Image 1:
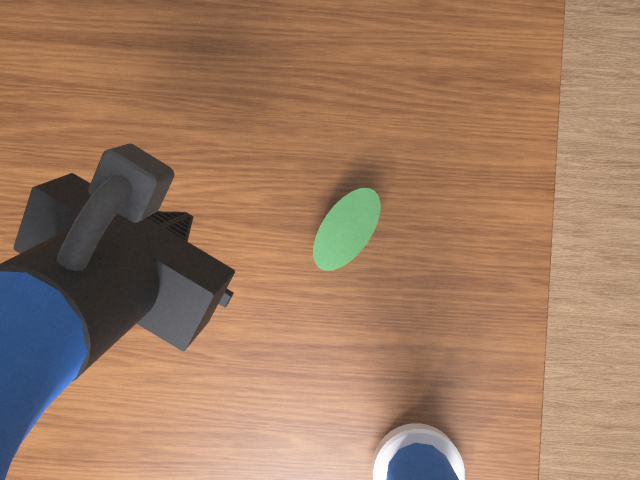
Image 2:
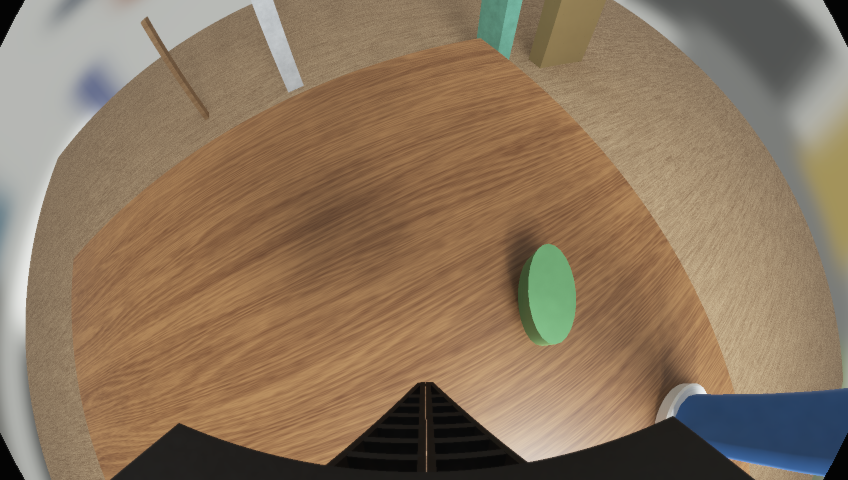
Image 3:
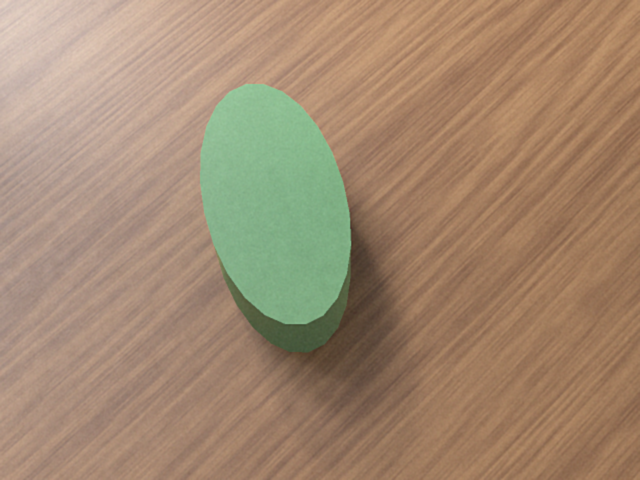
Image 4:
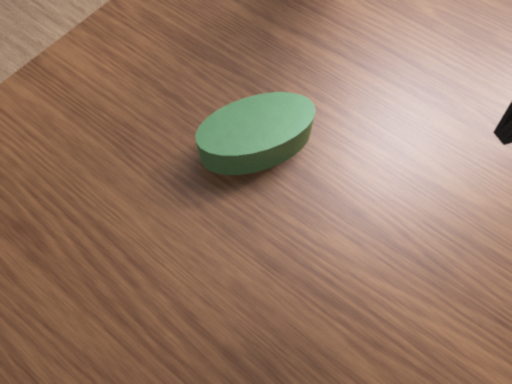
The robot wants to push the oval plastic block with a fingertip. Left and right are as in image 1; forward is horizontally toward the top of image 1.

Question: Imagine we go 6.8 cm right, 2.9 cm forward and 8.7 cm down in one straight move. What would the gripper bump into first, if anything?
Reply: Nothing
